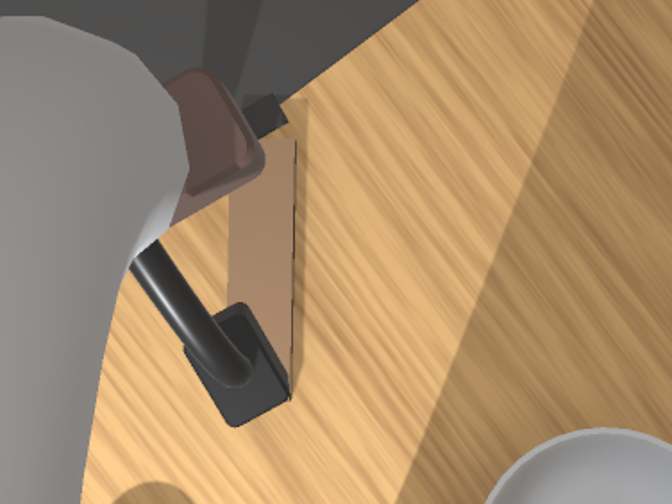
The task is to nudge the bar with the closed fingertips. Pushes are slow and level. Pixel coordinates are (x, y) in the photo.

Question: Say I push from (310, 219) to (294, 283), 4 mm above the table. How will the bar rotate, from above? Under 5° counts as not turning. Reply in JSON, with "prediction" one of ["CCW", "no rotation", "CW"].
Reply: {"prediction": "no rotation"}
